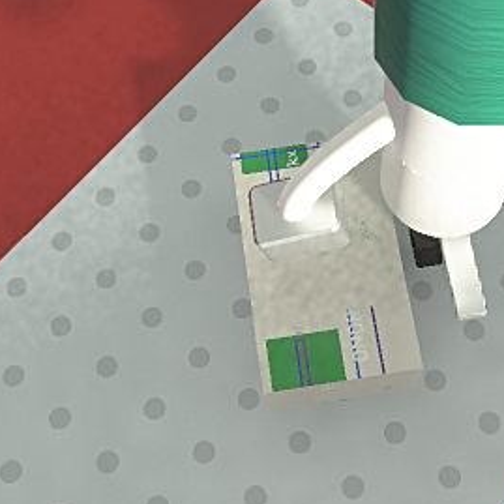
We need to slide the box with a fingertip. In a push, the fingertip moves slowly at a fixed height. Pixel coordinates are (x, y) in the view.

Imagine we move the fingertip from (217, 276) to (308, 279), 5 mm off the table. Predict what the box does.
It slides along with almost no turn.
